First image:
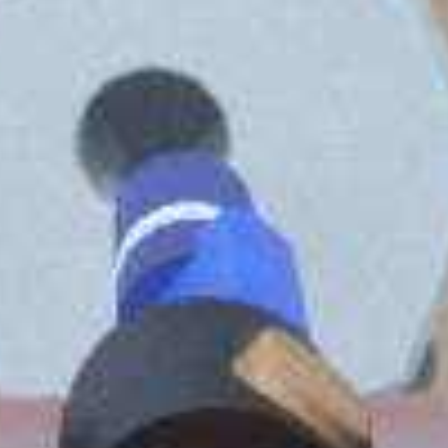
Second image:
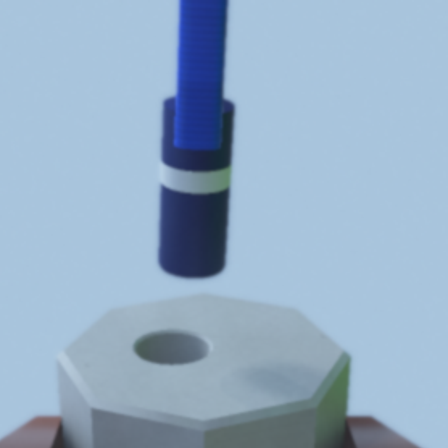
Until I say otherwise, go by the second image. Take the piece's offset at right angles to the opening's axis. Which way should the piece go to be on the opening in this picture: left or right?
left
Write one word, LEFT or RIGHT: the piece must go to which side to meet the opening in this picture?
LEFT
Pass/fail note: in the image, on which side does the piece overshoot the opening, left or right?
Right
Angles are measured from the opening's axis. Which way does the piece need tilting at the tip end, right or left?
Right
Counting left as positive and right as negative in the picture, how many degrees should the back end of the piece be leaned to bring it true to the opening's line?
3°
